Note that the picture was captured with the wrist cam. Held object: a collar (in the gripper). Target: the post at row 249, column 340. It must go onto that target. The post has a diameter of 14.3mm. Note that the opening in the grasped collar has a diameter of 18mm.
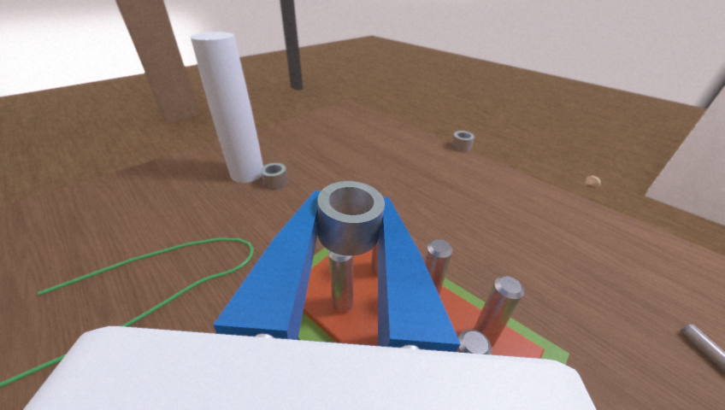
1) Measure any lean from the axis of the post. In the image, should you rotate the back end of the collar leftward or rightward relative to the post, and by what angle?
Leftward, 4°

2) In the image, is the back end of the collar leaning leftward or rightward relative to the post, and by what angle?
Rightward, 4°

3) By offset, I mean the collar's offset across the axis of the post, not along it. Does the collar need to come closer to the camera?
No.

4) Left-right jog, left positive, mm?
3.9 mm
